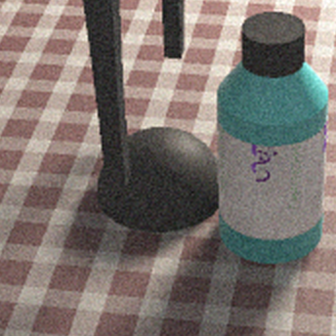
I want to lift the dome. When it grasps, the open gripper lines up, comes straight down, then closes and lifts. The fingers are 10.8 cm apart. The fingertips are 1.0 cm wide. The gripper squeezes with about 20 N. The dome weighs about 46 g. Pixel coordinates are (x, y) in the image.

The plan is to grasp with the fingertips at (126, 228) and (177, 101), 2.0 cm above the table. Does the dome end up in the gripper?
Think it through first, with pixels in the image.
Way in: clear.
The fingers overlap it by 1.3 cm from their tips.
They meet a corner or a slope.
That's too steep for friction to hold.
Answer: No.
